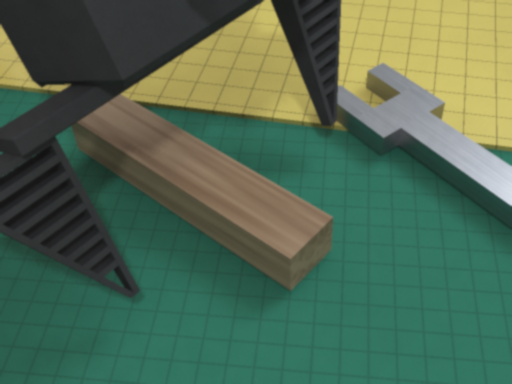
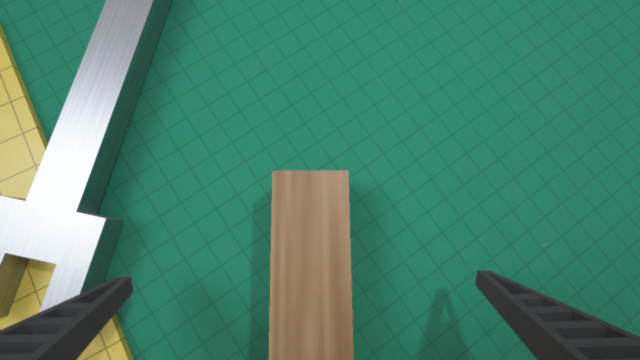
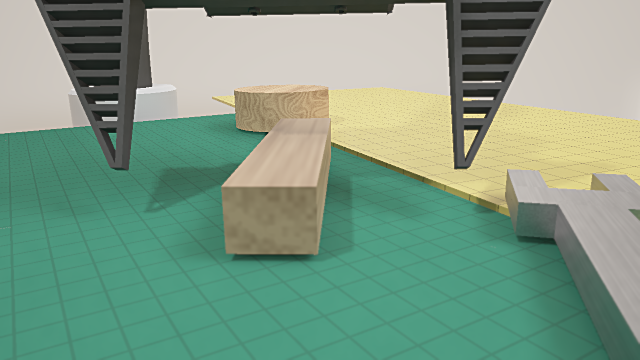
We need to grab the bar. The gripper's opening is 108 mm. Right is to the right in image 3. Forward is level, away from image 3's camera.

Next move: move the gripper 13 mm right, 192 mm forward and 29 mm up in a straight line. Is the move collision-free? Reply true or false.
true
